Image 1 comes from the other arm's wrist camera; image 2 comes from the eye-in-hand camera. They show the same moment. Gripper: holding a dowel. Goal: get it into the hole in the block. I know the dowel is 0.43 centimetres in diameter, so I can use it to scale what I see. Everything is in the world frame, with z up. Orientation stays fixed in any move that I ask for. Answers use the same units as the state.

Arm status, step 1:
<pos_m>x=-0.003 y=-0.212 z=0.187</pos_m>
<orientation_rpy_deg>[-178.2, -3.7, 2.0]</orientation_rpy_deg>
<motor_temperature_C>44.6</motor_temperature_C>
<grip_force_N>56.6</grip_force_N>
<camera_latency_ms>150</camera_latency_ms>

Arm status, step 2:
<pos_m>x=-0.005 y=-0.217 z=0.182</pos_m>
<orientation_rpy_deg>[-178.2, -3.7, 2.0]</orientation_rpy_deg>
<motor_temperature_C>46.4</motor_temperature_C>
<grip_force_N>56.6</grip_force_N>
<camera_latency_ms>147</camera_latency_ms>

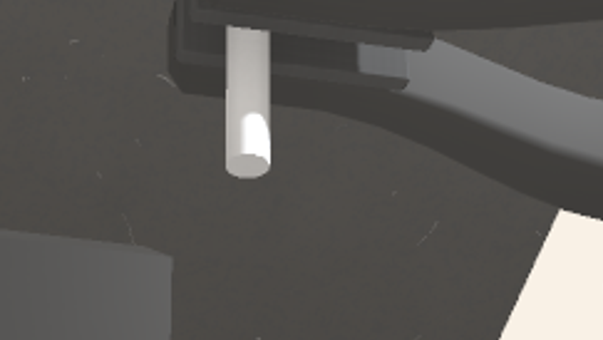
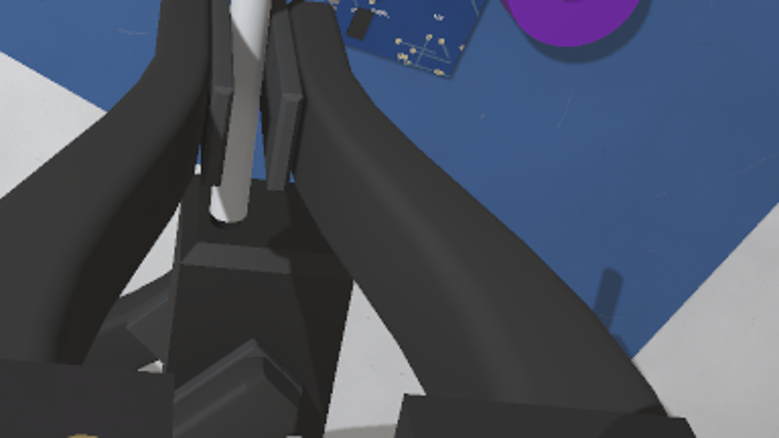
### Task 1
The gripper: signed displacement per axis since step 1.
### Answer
x=-0.002 y=-0.005 z=-0.005
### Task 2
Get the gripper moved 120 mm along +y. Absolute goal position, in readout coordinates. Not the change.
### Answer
x=-0.005 y=-0.097 z=0.182
